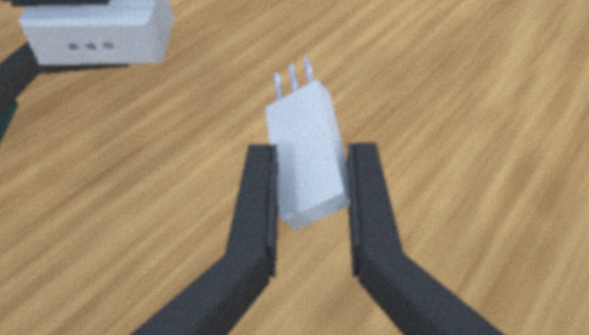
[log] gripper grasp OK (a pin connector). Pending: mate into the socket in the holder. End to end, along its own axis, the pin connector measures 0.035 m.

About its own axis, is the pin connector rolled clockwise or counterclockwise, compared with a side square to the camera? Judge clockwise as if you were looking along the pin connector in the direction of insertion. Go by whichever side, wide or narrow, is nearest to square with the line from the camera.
Counterclockwise
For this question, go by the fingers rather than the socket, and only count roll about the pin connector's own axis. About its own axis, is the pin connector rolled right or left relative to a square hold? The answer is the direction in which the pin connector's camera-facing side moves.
Left
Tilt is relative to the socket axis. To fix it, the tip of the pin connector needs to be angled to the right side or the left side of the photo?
It needs to be angled to the right side.
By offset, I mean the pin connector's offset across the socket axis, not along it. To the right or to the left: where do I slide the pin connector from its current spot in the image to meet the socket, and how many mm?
To the left, 39 mm
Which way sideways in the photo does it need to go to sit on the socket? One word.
left
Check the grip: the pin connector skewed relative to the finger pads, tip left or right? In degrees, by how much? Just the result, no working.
8.0° left
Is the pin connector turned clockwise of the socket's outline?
No.
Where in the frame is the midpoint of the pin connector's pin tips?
(291, 67)
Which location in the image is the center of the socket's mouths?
(91, 47)
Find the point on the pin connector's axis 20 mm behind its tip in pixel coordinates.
(305, 141)
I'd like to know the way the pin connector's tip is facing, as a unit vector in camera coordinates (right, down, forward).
[-0.14, -0.72, 0.68]
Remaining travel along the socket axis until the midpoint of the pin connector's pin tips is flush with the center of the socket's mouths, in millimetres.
2 mm
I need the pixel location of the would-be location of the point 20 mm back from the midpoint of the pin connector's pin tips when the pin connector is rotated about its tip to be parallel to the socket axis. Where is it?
(289, 141)
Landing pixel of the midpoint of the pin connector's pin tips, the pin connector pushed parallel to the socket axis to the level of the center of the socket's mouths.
(291, 60)
